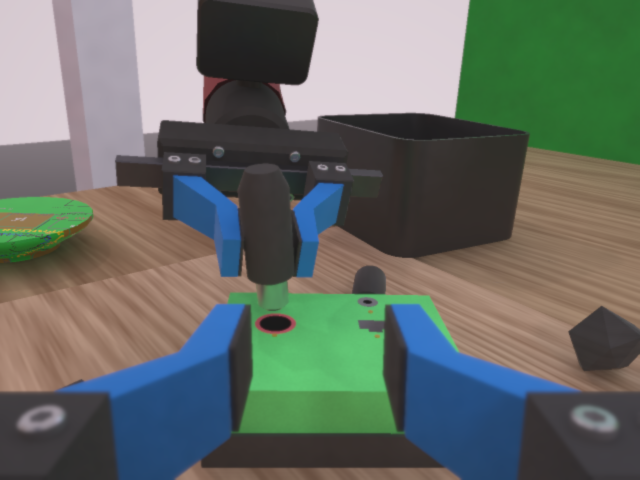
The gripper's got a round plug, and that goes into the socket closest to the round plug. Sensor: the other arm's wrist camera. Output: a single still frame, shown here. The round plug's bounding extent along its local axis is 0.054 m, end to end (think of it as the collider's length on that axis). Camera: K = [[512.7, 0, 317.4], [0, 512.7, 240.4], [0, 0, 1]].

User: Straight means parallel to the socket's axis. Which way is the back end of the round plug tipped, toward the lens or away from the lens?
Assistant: Toward the lens
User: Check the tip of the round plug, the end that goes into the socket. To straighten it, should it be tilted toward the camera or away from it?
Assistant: Toward the camera
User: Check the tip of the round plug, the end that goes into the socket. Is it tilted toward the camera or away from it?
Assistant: Away from it
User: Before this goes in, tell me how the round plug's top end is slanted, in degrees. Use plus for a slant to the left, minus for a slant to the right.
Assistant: +4.6°
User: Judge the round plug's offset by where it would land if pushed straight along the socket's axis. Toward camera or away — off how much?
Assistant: 1.3 mm away from the camera.
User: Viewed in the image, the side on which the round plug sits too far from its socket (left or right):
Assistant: Left
